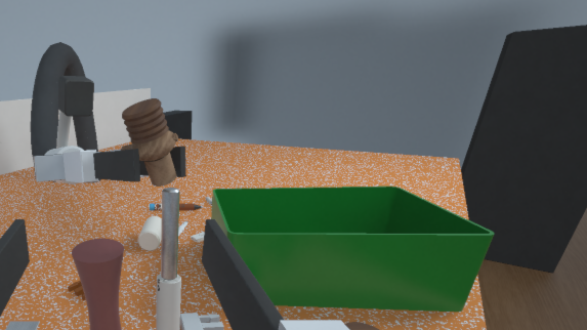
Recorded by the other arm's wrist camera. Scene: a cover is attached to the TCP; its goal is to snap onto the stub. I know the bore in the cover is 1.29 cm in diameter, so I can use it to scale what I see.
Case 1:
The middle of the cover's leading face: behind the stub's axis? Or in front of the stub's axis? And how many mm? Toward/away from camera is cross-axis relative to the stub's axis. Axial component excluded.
Unclear from this view: probably between 2.0 mm behind and 18.0 mm behind. A closer look or another angle would help.
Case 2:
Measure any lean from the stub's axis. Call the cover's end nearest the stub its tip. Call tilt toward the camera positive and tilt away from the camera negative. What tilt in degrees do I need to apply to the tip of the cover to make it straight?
+19°
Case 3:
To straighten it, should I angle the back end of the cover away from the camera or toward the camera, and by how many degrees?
Away from the camera, 19 degrees
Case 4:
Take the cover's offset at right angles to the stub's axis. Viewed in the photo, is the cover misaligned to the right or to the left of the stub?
Left
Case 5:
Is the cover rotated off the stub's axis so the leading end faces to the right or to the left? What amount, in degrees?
17 deg right
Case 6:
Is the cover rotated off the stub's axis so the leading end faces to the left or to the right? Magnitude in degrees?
17 deg right
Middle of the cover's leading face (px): [164, 179]
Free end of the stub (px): [170, 188]
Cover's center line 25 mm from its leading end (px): [153, 148]
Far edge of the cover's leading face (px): [163, 173]
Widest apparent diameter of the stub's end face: 14 px
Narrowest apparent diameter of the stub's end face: 3 px
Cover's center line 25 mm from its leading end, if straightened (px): [164, 143]
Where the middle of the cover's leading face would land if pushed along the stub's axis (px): [164, 186]
